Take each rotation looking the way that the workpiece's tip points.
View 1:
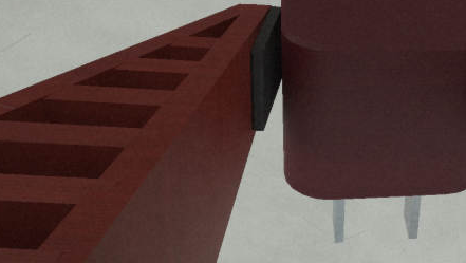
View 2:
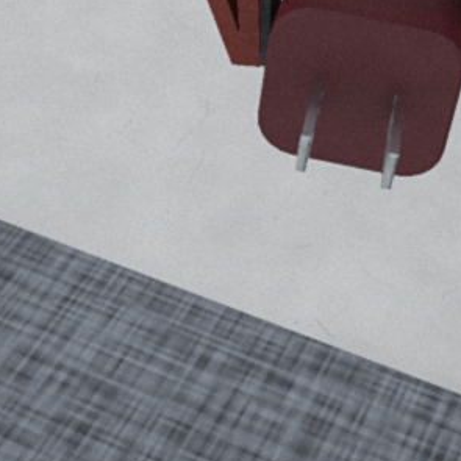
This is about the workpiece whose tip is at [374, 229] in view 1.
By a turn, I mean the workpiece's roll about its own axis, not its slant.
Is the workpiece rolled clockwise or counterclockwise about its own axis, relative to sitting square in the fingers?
Counterclockwise

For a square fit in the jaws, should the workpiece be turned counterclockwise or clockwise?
Clockwise
